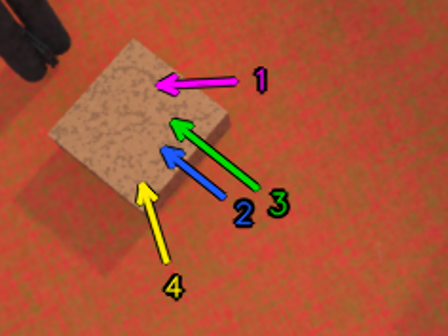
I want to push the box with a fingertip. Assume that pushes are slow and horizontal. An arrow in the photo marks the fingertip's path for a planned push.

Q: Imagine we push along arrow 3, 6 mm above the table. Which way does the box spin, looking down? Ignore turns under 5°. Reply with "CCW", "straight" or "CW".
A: CCW
